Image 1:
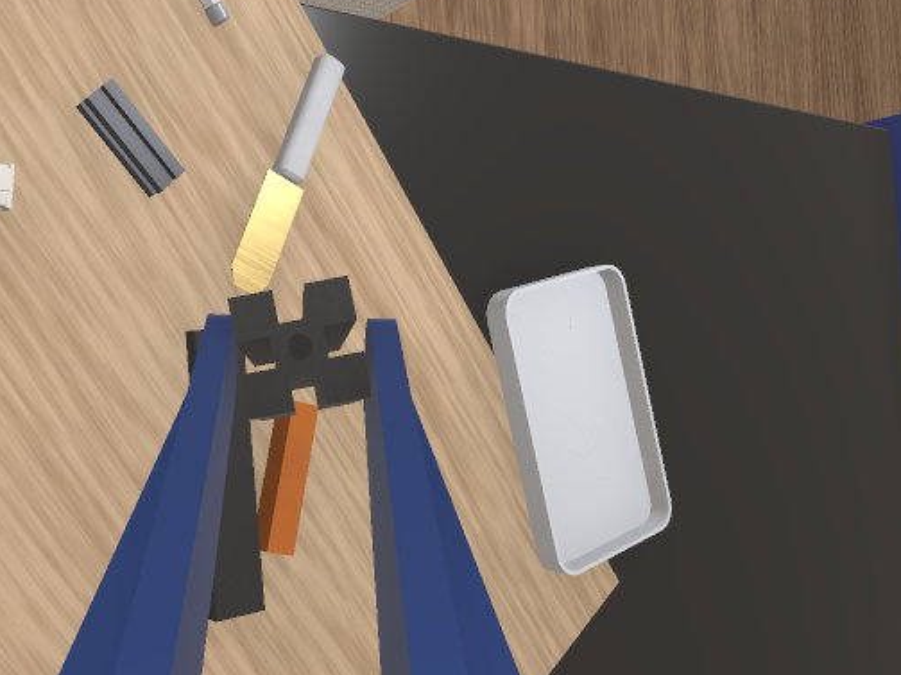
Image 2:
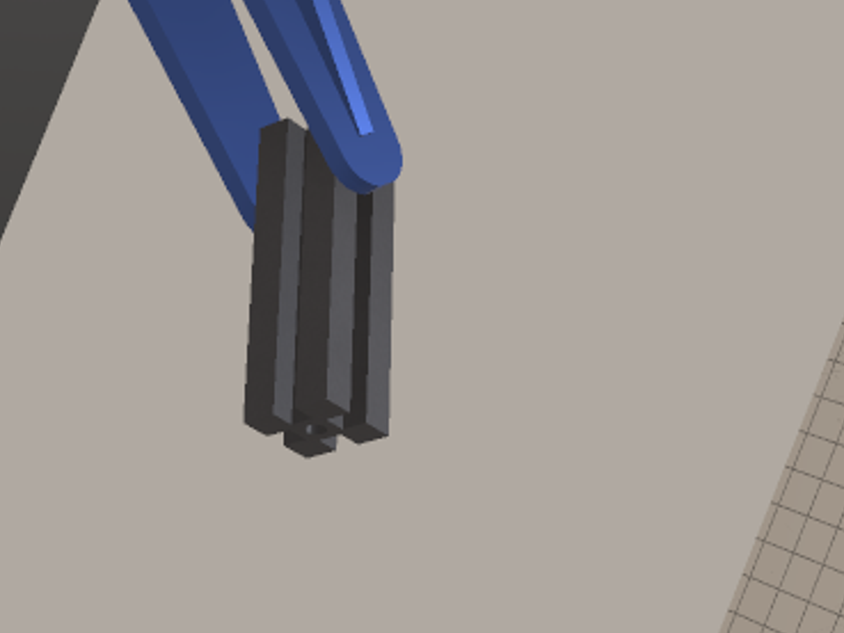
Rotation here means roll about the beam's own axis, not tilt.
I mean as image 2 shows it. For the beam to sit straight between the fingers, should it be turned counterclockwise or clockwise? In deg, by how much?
Counterclockwise, 13 deg
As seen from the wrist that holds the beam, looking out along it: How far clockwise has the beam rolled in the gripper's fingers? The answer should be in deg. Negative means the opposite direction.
-13
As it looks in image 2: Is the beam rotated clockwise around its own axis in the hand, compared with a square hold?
Yes
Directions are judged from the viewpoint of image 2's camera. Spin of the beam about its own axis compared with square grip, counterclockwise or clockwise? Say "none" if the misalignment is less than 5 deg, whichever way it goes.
Clockwise
